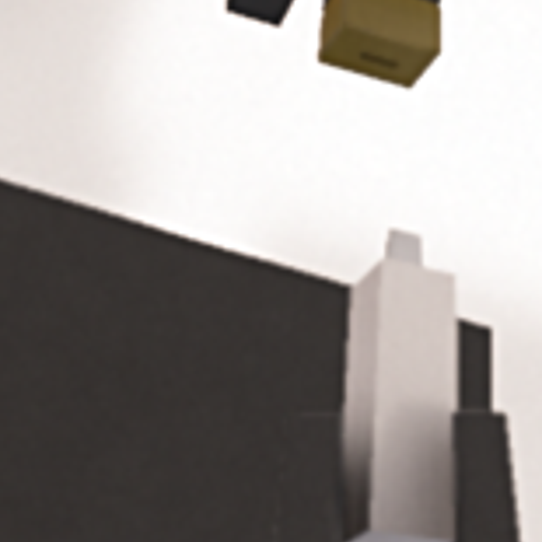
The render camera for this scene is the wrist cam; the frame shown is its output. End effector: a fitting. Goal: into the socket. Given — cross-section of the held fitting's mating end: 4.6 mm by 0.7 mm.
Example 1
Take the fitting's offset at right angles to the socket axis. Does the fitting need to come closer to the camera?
Yes.
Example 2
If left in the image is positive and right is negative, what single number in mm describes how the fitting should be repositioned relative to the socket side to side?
+3.8 mm
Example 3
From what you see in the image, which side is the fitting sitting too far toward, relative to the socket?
The right
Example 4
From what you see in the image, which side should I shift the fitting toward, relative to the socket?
The left
